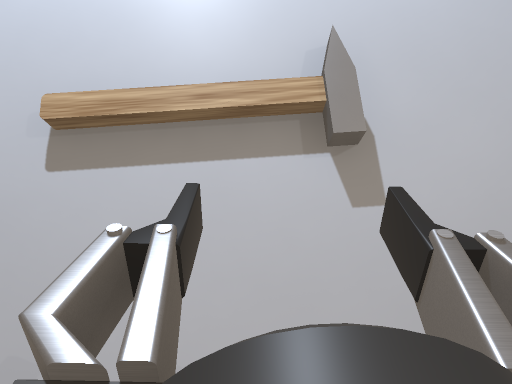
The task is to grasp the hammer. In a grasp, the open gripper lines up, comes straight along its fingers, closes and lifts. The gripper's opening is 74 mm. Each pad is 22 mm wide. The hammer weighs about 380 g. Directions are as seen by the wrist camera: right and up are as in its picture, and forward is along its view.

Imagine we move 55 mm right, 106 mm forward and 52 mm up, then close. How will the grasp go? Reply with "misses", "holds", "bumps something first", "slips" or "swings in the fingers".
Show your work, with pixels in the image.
Open fingertips: (302, 125) and (409, 127)
Their height above the table: 33 mm
Way in: clear.
Between the pads: nothing. They close 6 mm short of it.
Answer: misses

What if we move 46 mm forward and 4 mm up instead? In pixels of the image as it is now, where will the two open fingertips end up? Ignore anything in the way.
(214, 196) and (353, 198)

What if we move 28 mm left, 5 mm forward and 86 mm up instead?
(136, 2) and (313, 4)

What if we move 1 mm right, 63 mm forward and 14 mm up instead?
(219, 178) and (347, 180)

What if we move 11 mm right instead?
(229, 207) and (411, 210)

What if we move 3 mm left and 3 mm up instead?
(195, 200) and (377, 203)

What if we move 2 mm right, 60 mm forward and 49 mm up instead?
(220, 117) and (350, 119)

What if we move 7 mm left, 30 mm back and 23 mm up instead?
(165, 138) and (394, 142)
